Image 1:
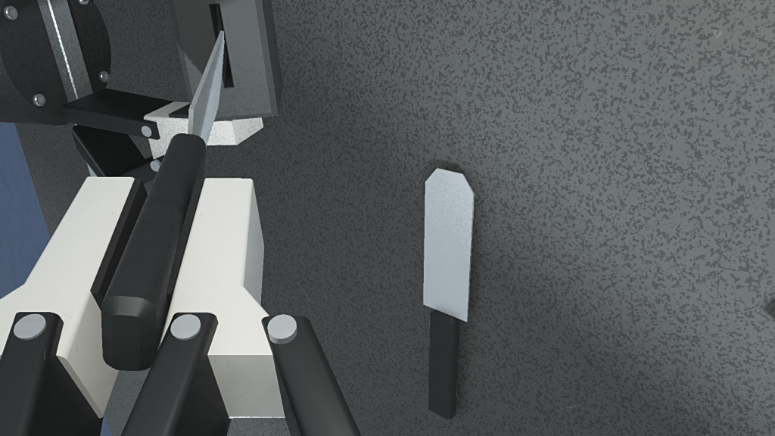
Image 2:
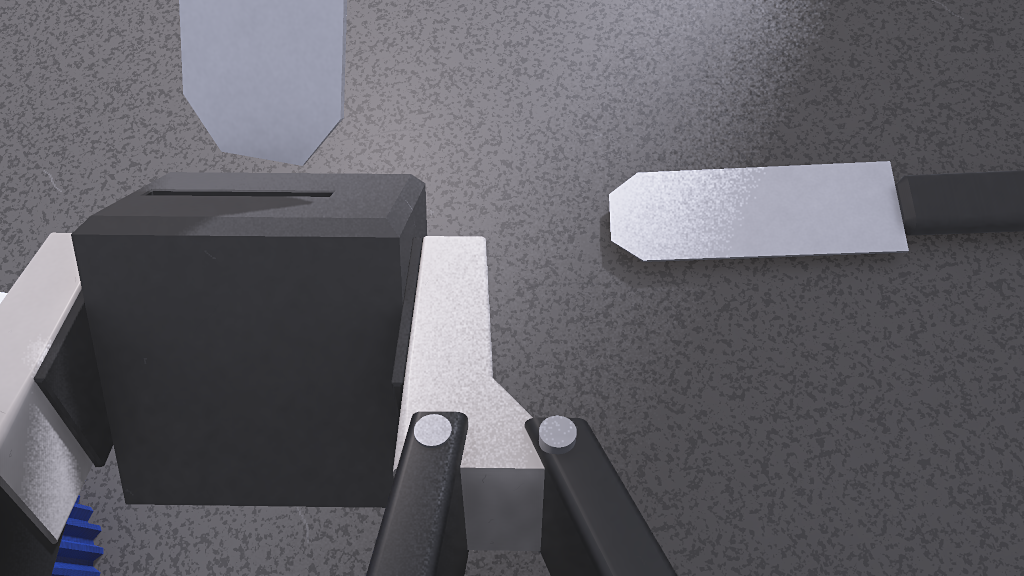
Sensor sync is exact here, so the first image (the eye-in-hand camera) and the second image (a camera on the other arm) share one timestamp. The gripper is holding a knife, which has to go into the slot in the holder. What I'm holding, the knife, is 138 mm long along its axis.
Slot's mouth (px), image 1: (221, 47)
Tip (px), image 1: (222, 62)
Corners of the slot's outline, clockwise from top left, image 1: (209, 4), (219, 3), (233, 87), (224, 87)
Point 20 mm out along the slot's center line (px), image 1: (213, 59)
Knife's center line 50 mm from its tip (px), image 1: (202, 119)
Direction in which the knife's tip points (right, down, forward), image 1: [-0.12, -0.53, 0.84]
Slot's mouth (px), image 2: (239, 192)
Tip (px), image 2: (262, 158)
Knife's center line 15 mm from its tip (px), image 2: (261, 57)
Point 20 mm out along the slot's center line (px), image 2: (223, 60)
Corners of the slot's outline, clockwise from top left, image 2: (143, 194), (152, 189), (333, 190), (328, 196)
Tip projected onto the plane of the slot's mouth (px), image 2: (266, 193)
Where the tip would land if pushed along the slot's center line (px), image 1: (223, 59)
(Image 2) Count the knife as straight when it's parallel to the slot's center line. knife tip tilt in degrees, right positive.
-5
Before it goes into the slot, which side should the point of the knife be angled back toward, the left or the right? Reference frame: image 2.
It should be angled back toward the right.
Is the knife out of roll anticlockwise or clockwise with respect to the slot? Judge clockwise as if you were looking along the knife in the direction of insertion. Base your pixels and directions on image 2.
Clockwise
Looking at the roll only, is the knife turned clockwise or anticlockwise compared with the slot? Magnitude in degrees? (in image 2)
Clockwise, 15°
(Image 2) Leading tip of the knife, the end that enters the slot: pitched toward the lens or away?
Away
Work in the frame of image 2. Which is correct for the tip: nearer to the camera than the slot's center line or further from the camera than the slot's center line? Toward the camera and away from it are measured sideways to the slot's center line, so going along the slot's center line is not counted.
Nearer
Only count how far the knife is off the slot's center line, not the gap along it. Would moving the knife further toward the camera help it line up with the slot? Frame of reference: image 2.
No
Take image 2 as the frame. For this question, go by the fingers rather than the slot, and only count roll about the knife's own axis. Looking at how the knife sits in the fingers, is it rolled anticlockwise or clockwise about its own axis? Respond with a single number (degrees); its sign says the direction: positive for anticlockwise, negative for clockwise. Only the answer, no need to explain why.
-11
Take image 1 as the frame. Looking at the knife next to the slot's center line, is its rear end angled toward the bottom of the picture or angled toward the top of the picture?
Down
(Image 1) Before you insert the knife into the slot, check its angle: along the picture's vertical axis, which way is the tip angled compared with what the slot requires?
Up
